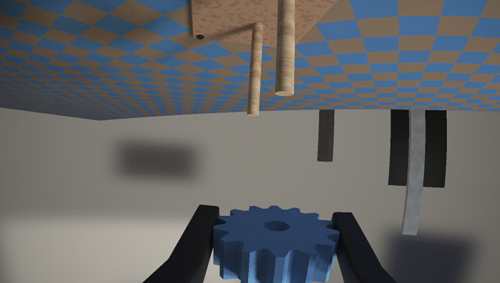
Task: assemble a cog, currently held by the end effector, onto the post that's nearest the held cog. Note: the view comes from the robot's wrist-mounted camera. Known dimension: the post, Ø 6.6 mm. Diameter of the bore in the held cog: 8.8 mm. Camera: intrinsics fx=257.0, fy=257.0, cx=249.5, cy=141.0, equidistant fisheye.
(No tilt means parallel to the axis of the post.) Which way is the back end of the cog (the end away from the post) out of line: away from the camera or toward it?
Away from the camera
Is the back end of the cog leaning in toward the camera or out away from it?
away
